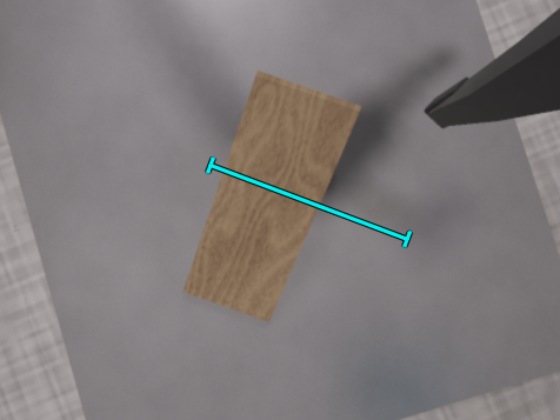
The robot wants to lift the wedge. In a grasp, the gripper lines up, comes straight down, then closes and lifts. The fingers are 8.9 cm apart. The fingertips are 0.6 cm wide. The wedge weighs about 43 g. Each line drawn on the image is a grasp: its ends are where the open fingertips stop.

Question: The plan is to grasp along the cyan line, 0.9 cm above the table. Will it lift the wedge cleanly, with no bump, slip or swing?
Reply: Yes.
